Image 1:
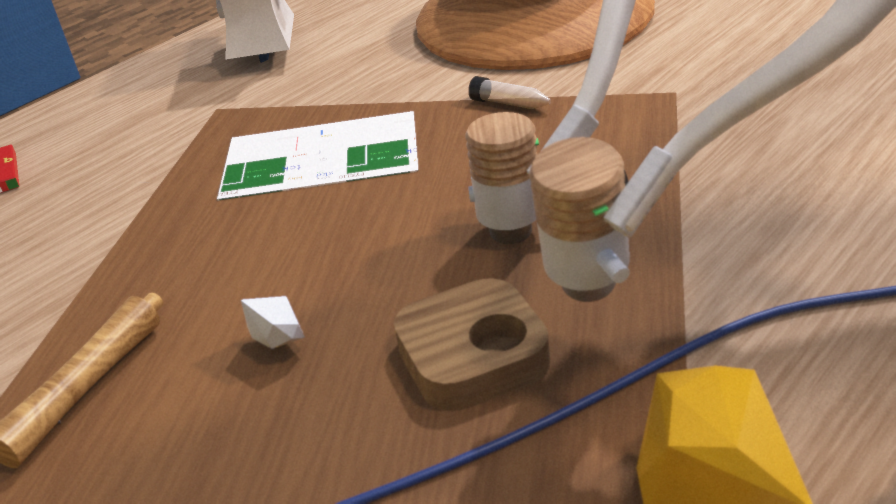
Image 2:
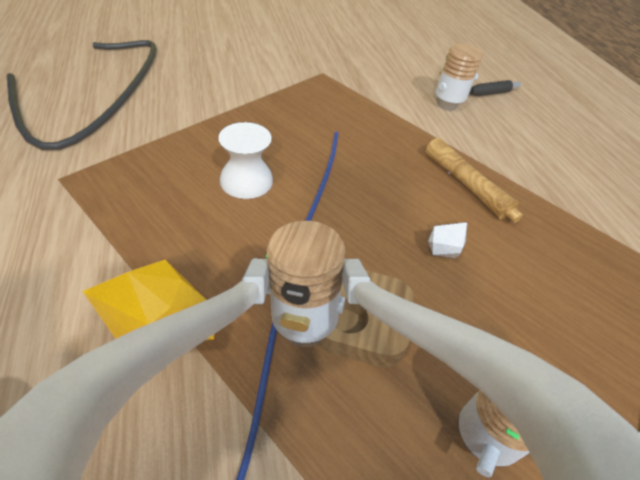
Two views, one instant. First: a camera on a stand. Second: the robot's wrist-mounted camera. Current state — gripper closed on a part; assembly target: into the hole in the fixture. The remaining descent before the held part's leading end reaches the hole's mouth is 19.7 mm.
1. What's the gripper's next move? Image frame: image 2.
Swing the part's rear end 5 degrees right and 5 degrees towards the camera, pivoting on its tip. Move the part 16.1 mm right and 23.9 mm away from the camera. Then guide it straight in.

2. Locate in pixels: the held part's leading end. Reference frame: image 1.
(588, 283)

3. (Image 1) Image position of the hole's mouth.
(497, 332)

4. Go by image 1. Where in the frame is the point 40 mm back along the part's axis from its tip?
(577, 177)

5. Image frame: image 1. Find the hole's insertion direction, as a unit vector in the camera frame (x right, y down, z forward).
[0.13, 0.81, 0.58]

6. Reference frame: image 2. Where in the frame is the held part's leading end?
(304, 330)

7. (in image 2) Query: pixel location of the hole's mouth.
(348, 315)

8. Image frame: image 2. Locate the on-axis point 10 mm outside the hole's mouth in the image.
(352, 303)

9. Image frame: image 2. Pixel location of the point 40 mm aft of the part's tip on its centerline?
(305, 254)

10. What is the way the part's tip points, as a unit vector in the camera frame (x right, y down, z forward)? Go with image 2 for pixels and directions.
[0.00, 0.75, 0.66]

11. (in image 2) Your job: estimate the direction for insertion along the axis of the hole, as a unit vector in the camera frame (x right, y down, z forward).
[-0.07, 0.67, 0.74]

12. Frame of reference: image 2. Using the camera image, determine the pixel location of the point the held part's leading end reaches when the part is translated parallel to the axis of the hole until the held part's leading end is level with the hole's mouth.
(301, 354)

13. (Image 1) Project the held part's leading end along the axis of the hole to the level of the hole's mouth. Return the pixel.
(591, 334)
